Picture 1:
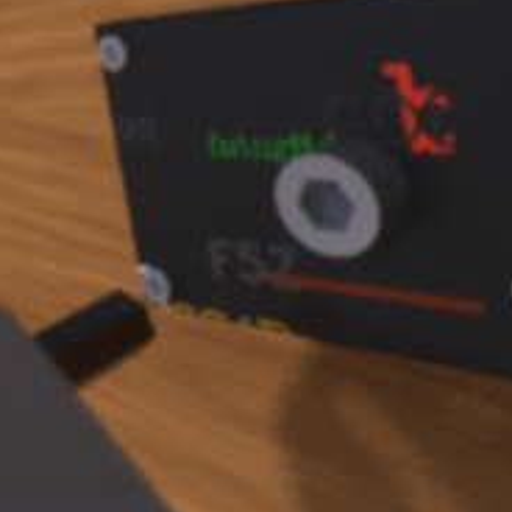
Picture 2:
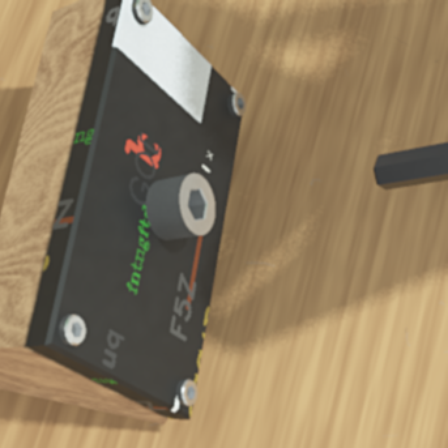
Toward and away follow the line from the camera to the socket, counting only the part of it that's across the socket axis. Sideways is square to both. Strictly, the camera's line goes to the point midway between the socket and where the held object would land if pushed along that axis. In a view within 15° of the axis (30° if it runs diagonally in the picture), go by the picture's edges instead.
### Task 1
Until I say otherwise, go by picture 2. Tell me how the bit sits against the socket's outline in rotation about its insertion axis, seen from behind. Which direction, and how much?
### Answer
Clockwise, 18.1 degrees
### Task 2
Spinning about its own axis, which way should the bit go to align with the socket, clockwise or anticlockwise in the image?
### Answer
It should go anticlockwise.
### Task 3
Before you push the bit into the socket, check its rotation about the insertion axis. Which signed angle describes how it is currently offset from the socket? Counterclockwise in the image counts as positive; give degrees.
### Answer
-18.1°
